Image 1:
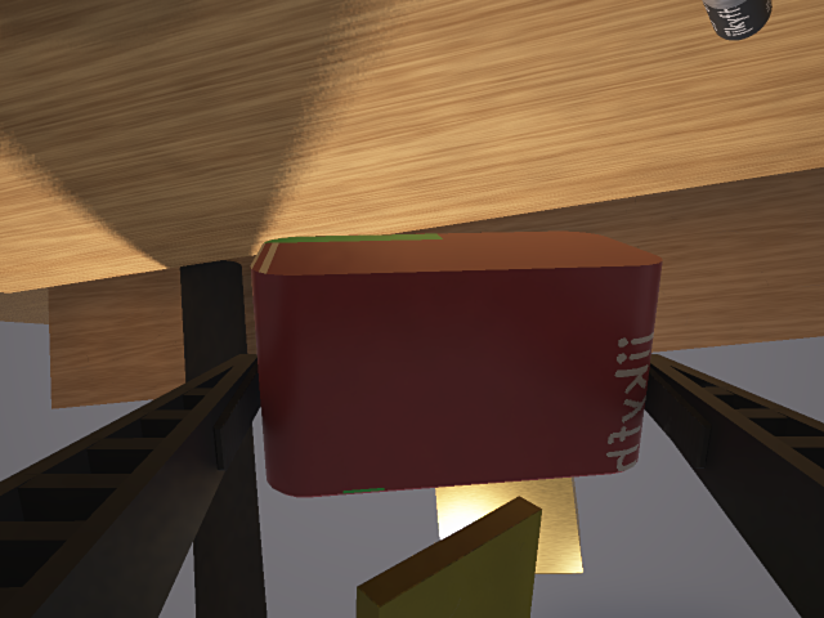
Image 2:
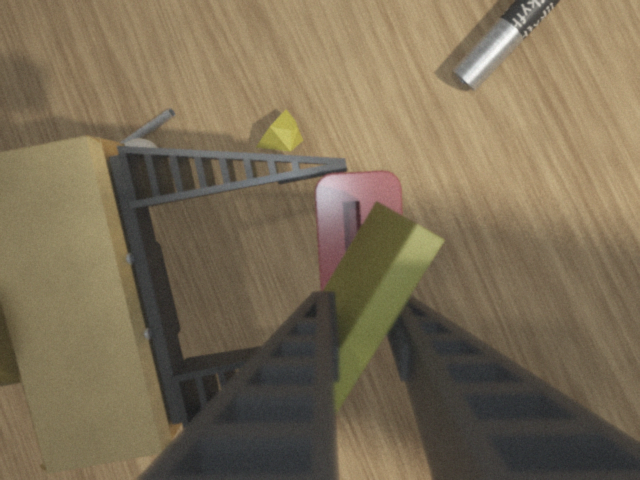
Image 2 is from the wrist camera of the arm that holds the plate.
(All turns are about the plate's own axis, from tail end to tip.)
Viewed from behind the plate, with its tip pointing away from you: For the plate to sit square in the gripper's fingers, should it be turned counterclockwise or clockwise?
counterclockwise
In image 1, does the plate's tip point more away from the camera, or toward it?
toward
